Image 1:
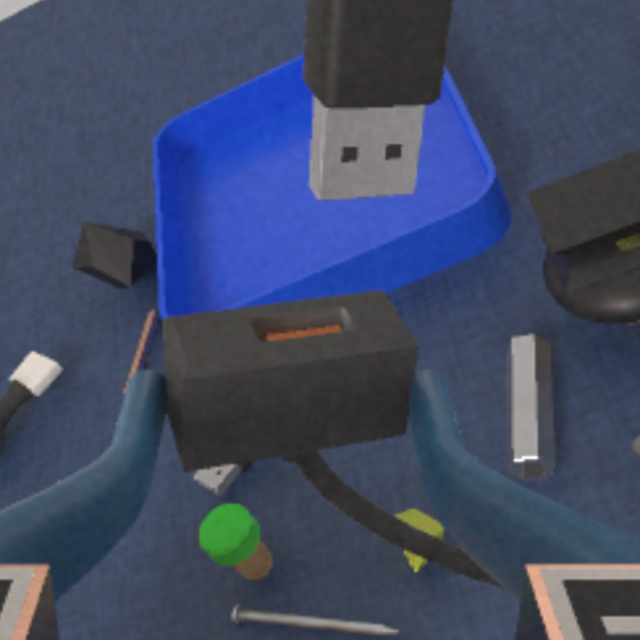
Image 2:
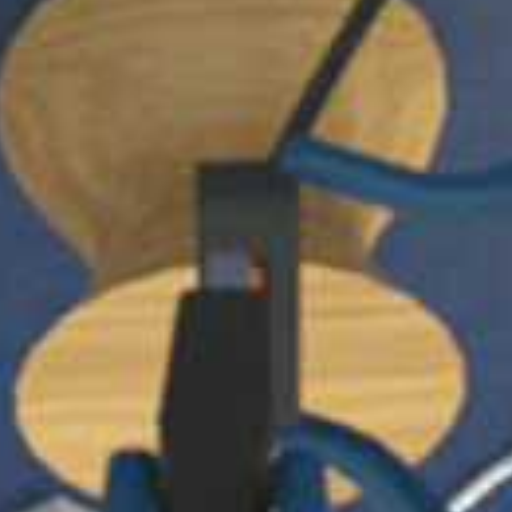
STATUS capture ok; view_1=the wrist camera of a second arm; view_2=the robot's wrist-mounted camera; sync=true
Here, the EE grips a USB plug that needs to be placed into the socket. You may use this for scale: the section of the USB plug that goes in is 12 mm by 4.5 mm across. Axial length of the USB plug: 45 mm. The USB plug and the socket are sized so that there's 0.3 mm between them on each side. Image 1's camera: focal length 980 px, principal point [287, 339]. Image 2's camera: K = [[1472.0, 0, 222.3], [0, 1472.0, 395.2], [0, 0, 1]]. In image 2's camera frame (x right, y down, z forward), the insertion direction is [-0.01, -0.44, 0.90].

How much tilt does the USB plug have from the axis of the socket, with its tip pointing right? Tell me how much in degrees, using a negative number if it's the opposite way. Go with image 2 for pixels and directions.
3
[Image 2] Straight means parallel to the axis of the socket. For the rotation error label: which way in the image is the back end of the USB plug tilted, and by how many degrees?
Left, 3°
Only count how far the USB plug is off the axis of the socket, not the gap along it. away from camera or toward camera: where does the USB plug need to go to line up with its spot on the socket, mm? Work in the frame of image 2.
away from camera, 7 mm
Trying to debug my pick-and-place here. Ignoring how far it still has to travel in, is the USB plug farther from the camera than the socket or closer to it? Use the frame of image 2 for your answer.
Closer
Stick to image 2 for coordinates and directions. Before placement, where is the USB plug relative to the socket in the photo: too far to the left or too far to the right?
It's too far to the left.
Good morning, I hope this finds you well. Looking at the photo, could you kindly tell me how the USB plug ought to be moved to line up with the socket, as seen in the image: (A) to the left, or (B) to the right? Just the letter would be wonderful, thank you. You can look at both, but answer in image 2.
B
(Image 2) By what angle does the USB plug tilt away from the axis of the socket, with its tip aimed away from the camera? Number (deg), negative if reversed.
1
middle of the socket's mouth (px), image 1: [302, 324]
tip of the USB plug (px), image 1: [361, 190]
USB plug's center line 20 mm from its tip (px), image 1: [377, 20]
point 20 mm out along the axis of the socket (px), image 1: [312, 181]
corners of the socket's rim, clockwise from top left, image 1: [248, 318], [343, 306], [356, 329], [259, 342]
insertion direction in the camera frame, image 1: [-0.04, 0.80, 0.59]
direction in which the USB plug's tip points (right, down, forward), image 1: [-0.04, 0.83, 0.55]
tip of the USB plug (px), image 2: [229, 306]
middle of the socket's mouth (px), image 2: [249, 306]
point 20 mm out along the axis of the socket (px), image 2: [254, 378]
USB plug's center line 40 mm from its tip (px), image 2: [214, 484]
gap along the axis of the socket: 17 mm
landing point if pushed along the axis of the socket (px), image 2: [226, 251]
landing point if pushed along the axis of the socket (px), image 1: [349, 305]
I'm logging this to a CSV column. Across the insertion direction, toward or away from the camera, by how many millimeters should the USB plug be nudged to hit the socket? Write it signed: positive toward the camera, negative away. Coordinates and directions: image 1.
5
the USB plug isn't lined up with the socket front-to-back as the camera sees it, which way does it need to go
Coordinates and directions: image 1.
forward, toward the camera
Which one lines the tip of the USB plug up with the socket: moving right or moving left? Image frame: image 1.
left
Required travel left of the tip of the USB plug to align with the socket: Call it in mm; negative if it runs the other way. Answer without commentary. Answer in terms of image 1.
6
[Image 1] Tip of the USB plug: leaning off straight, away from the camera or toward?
Toward
